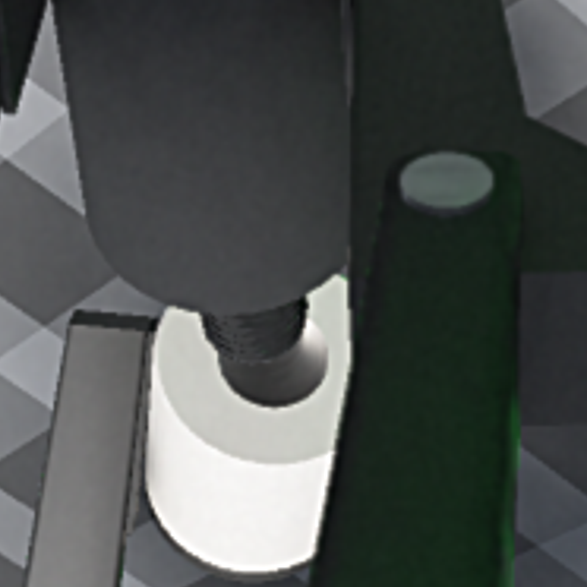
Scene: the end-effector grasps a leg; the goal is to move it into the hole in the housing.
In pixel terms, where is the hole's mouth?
(273, 356)
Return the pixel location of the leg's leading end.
(255, 317)
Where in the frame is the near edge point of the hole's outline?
(265, 407)
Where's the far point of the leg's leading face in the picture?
(263, 270)
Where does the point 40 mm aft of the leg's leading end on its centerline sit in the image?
(215, 65)
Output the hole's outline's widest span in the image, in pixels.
111 px
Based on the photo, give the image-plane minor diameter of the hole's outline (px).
101 px
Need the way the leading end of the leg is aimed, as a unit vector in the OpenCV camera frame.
[0.02, 0.63, 0.78]
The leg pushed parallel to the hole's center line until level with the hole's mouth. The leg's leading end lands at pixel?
(248, 364)
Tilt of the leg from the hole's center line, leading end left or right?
right
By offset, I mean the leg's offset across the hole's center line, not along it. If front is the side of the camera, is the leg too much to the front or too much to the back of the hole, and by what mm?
Too much to the front, 1.3 mm.
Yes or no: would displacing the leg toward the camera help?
No
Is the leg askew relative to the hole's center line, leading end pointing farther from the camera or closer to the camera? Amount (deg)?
farther, 1.4°
